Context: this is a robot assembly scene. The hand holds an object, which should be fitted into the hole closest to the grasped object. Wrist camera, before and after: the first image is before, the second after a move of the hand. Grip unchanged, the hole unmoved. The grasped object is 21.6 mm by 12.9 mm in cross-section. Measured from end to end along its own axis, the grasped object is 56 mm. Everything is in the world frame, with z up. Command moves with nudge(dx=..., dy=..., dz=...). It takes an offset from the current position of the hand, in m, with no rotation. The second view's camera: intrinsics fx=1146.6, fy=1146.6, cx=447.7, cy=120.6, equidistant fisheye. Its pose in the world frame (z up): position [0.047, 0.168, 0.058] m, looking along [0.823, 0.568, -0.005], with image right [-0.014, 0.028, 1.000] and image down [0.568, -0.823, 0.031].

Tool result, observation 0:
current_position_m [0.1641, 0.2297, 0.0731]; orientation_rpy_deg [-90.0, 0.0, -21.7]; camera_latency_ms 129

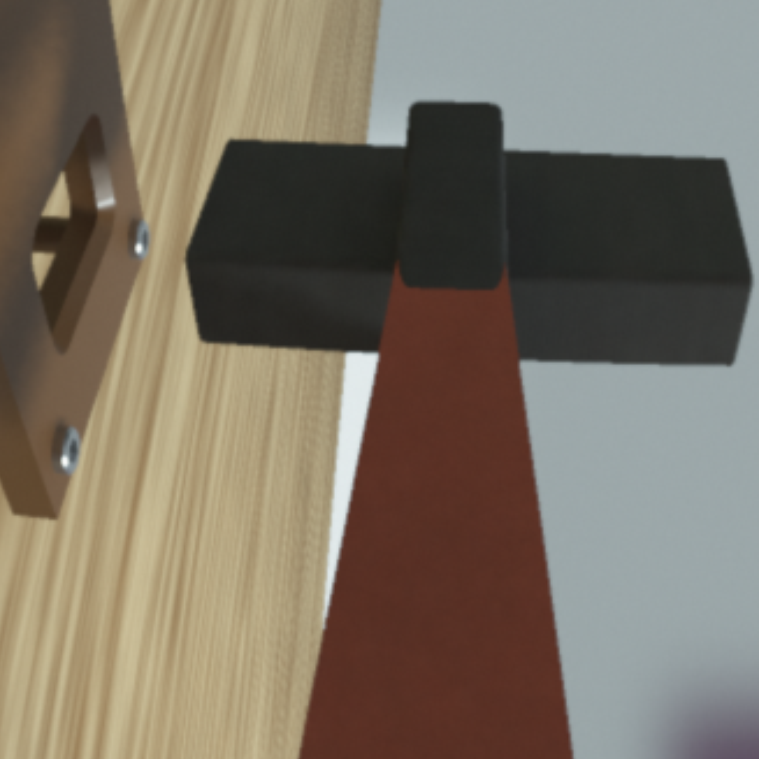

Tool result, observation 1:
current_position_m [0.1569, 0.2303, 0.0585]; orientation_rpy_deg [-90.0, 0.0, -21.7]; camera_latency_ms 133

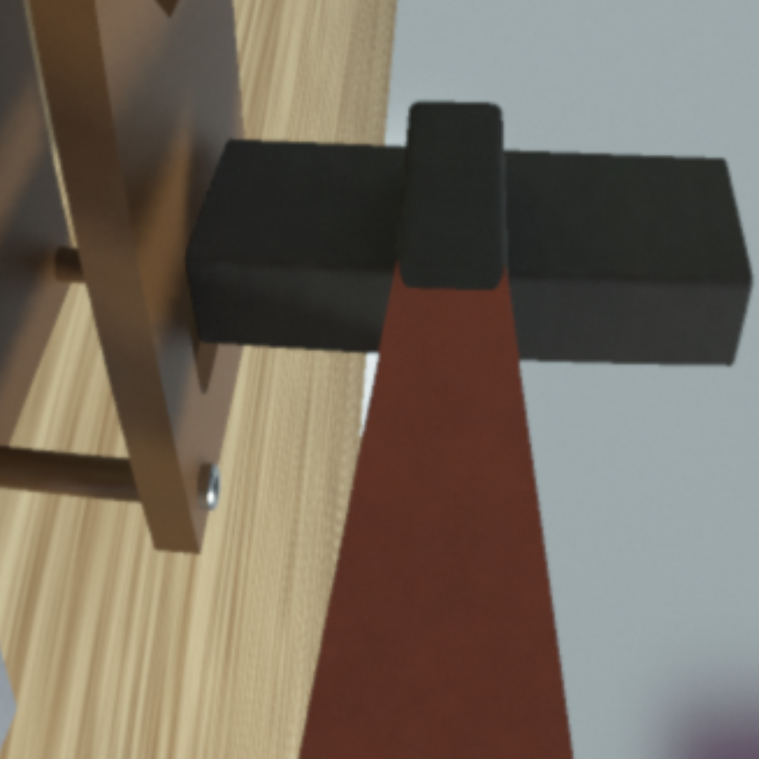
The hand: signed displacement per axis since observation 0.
[-0.0072, 0.0006, -0.0146]
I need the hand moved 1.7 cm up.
nudge(dx=0.0000, dy=0.0000, dz=0.0170)
